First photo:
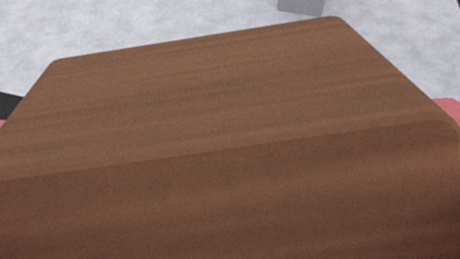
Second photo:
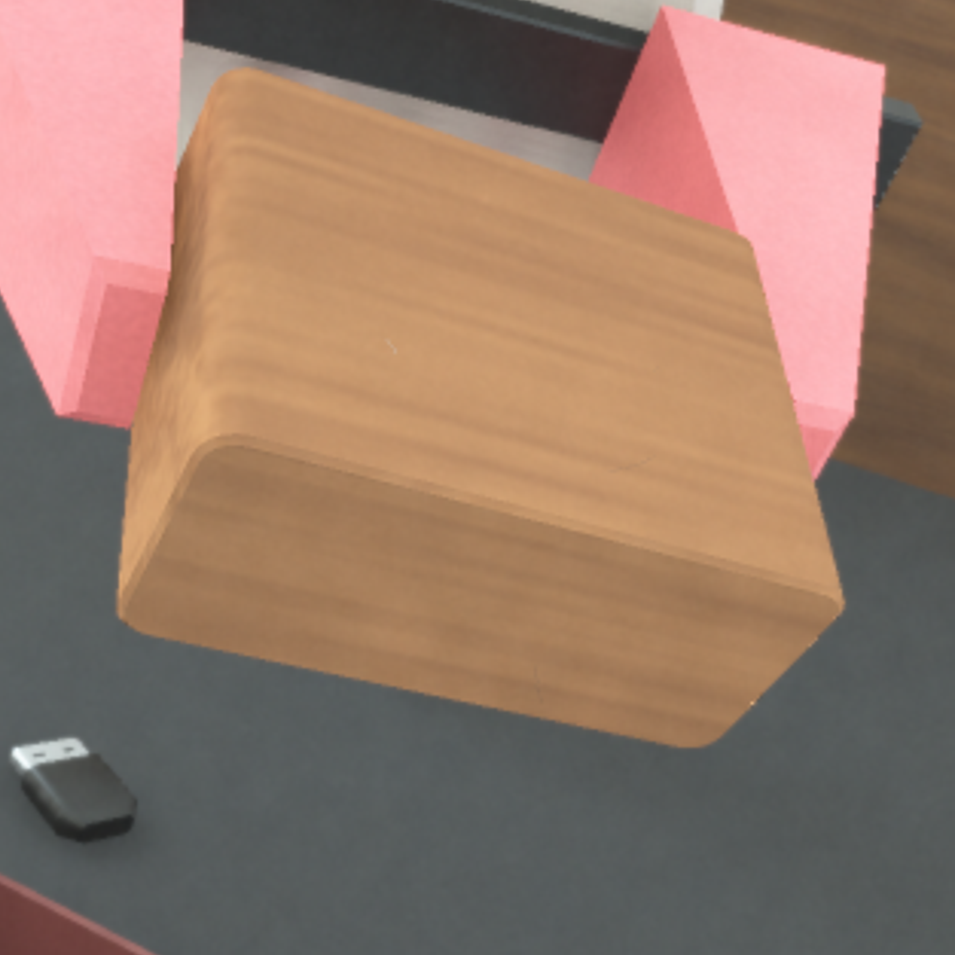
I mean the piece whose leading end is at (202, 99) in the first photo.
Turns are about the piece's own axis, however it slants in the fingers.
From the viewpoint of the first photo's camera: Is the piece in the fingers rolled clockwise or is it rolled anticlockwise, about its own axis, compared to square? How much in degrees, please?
Anticlockwise, 6.0 degrees

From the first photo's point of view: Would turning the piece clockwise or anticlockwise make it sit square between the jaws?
Clockwise

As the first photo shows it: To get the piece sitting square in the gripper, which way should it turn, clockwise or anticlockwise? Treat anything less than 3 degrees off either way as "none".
Clockwise

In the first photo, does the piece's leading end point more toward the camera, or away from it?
Away

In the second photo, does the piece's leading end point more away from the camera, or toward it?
Toward
